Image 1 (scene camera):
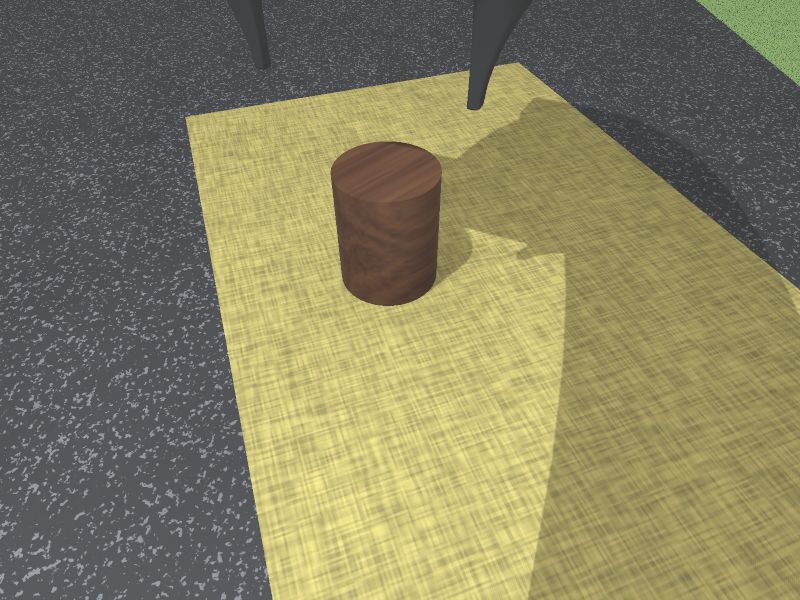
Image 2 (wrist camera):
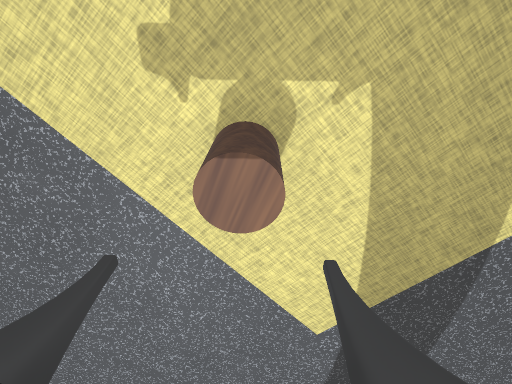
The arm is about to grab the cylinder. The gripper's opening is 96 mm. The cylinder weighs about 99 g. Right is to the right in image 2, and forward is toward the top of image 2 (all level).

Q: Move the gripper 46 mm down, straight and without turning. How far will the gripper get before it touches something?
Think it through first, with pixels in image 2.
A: Path of the gripper's tip: (219, 261) to (230, 209)
Height above the table: 115 mm to 69 mm
Nothing is in the way.
Answer: All the way
